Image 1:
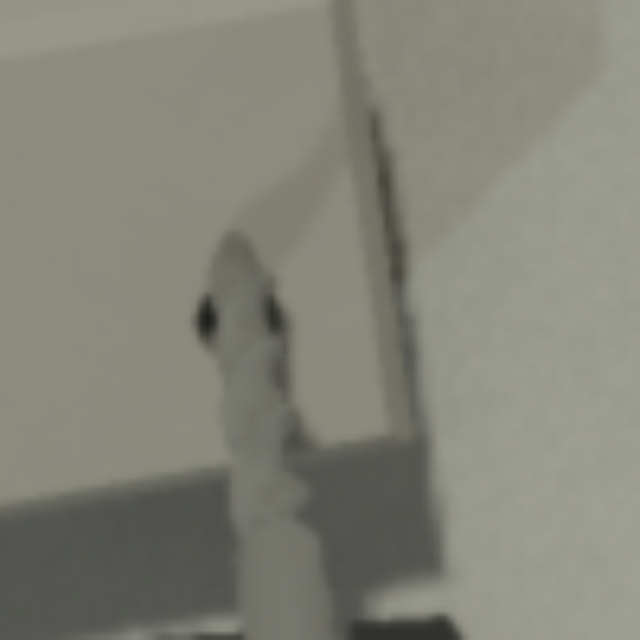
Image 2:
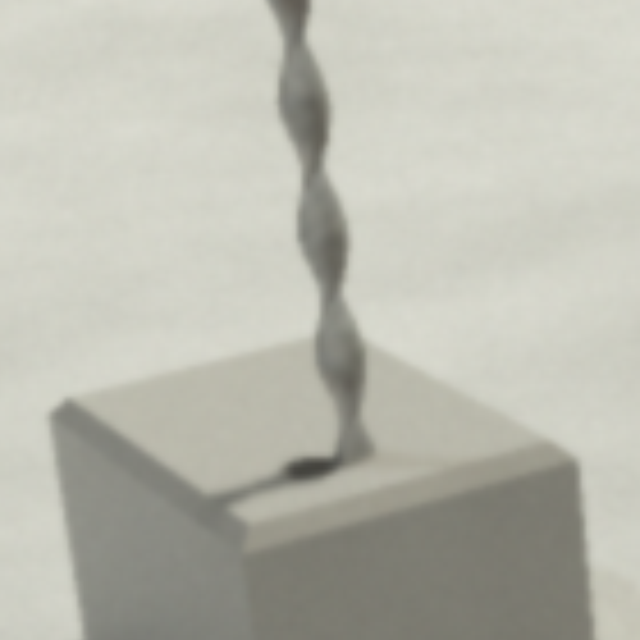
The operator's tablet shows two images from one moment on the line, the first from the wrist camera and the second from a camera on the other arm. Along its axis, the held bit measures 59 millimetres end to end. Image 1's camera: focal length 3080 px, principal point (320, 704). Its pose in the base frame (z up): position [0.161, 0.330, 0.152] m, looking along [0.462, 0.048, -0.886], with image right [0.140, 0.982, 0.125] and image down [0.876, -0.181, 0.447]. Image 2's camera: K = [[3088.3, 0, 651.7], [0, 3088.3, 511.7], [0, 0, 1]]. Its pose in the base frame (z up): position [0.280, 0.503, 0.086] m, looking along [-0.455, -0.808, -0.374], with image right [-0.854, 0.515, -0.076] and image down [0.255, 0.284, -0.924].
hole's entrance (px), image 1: (238, 320)
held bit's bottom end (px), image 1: (241, 261)
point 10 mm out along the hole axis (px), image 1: (262, 398)
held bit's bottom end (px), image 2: (354, 455)
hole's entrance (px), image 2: (310, 467)
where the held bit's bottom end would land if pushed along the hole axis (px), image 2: (355, 458)
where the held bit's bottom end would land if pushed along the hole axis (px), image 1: (240, 259)
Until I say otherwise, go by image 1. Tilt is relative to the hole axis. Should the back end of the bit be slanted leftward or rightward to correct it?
It should be slanted rightward.
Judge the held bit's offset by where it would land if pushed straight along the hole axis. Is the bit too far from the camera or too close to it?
Too close to the camera, by 2.8 mm.
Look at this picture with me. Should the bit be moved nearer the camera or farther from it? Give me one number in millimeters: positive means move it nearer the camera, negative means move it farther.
-2.8 mm
